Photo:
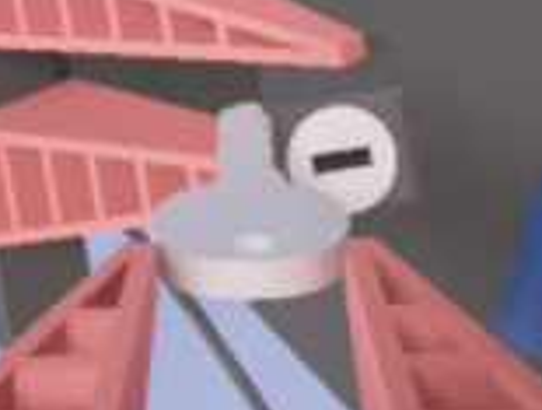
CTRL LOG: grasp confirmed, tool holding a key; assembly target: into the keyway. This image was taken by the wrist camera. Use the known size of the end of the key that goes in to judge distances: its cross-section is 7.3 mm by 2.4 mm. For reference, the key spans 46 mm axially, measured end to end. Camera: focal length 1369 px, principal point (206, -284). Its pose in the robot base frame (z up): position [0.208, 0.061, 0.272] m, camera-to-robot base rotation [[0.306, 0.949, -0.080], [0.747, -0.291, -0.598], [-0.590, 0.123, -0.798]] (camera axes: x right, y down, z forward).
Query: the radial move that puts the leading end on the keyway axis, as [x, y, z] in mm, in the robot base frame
[9.0, 6.8, -5.8]

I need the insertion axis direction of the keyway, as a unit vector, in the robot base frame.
[-0.09, -0.57, -0.82]

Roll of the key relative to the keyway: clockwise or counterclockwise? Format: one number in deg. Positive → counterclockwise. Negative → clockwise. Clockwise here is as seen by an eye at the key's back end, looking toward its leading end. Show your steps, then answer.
Across its leading end, its midline runs from (241, 113) to (259, 113)
Matched to the keyway, that would run from (241, 115) to (259, 112)
So it's rolled about 9° clockwise
So: -9

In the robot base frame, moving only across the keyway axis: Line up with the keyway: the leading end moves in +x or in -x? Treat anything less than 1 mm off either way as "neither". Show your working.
Move right ≈ 10.6 mm, along [0.20, 0.79, -0.58]
Move away from the camera ≈ 7.1 mm, along [0.98, -0.22, 0.04]
x: 10.6 × 0.2 + 7.1 × 0.98 = 9.1 mm
So: +x

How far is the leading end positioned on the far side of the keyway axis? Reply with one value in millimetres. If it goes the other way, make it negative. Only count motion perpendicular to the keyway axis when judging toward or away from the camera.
-7.1

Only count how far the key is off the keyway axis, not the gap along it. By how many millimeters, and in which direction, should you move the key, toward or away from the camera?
7.1 mm away from the camera
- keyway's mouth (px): (341, 160)
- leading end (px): (250, 113)
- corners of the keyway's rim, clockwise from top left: (309, 154), (370, 144), (374, 165), (313, 175)
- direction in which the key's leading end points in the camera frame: [0.03, -0.03, 1.00]
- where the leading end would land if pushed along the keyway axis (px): (250, 112)
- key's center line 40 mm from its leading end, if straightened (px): (252, 246)
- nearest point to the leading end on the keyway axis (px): (342, 161)
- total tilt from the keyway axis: 1 degree
